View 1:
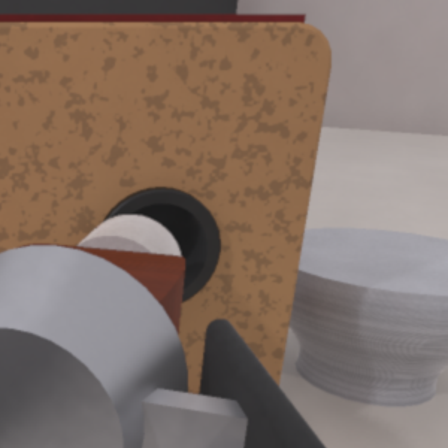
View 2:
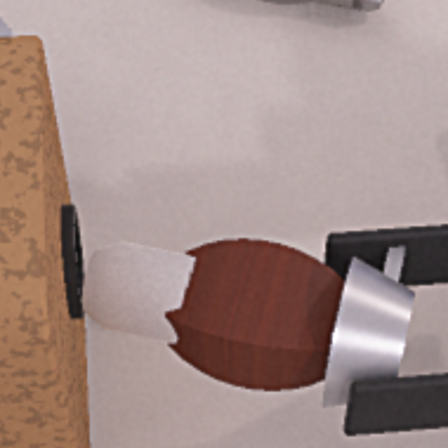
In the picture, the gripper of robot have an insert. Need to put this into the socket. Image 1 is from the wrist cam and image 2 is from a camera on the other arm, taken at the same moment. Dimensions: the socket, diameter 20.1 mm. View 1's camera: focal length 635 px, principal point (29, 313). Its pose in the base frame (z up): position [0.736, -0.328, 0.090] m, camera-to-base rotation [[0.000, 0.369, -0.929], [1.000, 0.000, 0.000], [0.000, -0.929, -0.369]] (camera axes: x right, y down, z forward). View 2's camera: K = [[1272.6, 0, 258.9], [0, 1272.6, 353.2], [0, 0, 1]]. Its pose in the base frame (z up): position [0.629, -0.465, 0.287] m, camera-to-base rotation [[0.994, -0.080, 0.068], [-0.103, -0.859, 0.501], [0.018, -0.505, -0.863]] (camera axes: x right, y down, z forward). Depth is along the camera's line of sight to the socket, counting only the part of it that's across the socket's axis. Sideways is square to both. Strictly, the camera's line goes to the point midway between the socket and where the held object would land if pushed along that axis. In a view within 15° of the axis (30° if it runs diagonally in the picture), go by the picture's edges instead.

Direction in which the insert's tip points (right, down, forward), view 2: [-0.97, -0.21, 0.11]
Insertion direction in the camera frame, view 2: [-0.99, 0.08, -0.07]
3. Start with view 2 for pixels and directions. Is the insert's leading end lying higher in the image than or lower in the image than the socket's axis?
Lower
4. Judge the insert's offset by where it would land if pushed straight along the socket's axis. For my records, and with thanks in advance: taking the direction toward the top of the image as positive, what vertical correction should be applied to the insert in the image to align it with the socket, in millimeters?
+4.5 mm
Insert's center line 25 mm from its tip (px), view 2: (202, 303)
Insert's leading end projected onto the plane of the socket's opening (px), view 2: (80, 281)
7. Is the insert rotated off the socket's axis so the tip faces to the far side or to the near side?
Far side
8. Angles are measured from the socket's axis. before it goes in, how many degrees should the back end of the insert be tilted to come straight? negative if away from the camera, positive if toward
-11.7°
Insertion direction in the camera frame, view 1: [0.00, -0.37, 0.93]
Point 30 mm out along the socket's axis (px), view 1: (193, 303)
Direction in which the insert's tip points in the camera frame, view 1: [0.33, -0.34, 0.88]
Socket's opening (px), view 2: (79, 261)
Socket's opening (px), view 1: (158, 251)
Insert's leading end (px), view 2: (92, 280)
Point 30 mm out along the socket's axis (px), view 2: (214, 251)
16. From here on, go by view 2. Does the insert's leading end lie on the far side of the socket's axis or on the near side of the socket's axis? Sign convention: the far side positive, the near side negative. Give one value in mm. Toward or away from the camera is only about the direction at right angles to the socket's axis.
-2.5
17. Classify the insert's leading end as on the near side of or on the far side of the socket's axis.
Near side
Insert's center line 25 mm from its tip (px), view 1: (107, 297)
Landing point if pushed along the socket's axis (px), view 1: (133, 254)
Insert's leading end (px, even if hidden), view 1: (135, 257)
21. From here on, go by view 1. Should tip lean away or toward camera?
toward
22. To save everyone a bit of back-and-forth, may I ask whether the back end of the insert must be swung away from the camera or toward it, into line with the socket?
Away
